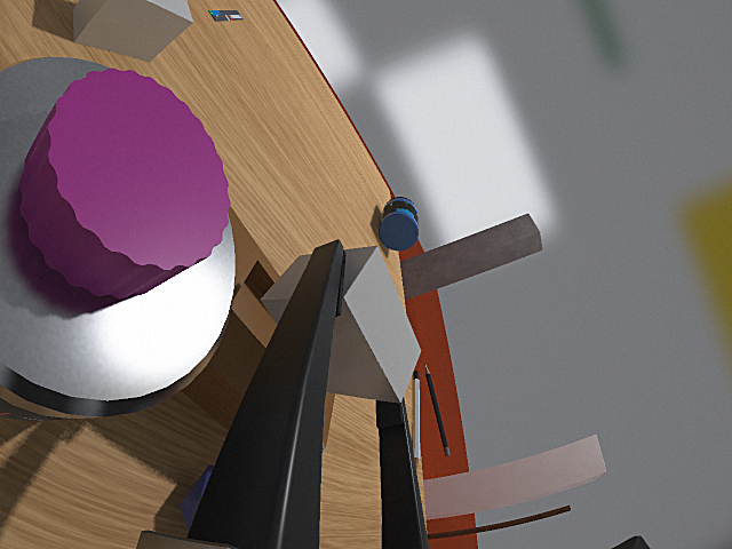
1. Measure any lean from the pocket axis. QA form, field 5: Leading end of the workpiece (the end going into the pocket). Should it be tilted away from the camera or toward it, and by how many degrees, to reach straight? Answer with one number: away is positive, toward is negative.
-13°

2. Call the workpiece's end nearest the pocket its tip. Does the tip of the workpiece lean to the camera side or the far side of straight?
It leans to the far side, by 13°.

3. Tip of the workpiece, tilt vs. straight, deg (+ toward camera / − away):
-13°

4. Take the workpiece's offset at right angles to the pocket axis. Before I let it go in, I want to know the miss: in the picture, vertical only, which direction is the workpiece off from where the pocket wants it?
Down

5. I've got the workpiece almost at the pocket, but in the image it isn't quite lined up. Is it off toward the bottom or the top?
bottom

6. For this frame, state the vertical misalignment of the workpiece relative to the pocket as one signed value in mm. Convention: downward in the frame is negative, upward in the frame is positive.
-2 mm

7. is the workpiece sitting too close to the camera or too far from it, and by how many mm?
too close to the camera, 3 mm

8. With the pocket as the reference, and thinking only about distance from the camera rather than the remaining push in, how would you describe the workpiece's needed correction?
Further from the camera

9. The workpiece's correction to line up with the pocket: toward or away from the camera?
Away

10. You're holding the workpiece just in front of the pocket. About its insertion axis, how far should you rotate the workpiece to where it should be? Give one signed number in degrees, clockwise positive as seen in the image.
-2°

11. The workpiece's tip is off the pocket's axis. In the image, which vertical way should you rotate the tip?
Down

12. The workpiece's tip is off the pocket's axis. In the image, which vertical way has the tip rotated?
Up
